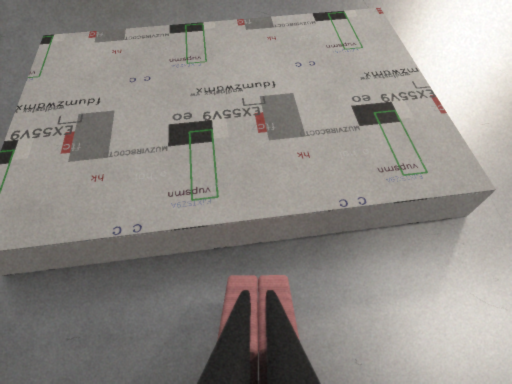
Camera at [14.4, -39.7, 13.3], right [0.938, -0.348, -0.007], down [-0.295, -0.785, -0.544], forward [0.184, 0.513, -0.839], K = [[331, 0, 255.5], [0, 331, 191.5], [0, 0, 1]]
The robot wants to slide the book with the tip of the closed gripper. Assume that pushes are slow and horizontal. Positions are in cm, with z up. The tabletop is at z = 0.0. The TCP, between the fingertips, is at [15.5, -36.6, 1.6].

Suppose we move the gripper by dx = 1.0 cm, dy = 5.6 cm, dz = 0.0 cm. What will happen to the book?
It slides along with almost no turn.

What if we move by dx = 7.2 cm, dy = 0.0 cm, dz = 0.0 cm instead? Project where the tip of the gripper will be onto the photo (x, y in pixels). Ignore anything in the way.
[430, 229]

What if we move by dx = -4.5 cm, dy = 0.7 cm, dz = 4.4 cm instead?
[58, 281]
